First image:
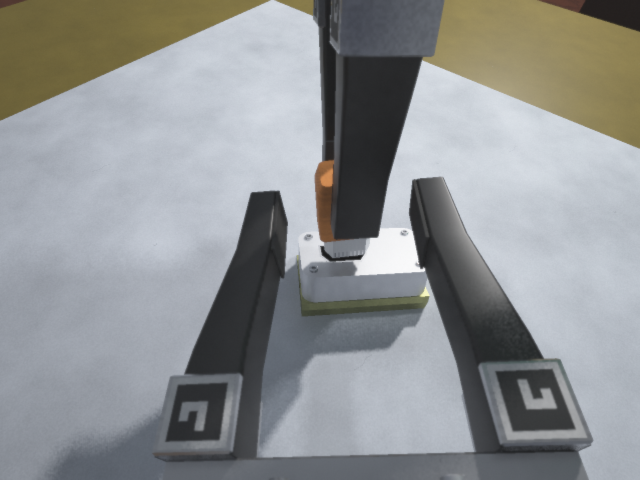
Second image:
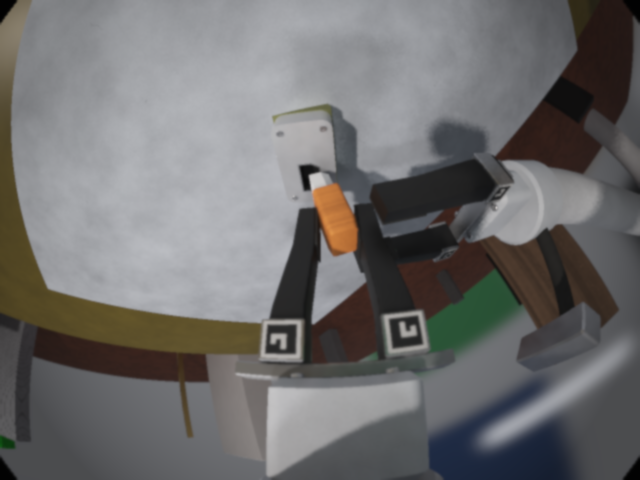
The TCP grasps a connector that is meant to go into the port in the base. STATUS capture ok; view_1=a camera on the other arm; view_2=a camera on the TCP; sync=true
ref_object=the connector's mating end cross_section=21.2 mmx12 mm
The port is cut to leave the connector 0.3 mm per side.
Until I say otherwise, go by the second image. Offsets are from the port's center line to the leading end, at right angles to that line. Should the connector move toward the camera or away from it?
away

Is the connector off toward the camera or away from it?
toward

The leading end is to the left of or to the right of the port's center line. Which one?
Right

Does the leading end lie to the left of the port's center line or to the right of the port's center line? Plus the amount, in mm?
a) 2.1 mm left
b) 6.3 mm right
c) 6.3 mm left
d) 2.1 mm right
b

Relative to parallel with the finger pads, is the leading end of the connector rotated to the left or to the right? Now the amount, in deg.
Left, 15°

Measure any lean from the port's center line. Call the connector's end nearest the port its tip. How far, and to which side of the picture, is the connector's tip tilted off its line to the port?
16° to the left

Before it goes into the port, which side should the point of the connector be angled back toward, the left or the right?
It should be angled back toward the right.

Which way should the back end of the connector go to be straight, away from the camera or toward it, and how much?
Toward the camera, 3 degrees.
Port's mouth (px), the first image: (343, 252)
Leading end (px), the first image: (346, 246)
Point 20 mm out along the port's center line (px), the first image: (345, 219)
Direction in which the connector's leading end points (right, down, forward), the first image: [0.03, 0.62, 0.79]
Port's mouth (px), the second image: (310, 177)
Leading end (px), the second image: (320, 184)
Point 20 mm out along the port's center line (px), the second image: (310, 197)
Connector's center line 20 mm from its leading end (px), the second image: (329, 206)
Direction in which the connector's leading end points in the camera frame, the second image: [-0.27, -0.79, 0.55]
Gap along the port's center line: 8.9 mm
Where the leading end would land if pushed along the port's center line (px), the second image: (320, 176)
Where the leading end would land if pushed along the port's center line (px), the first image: (345, 260)
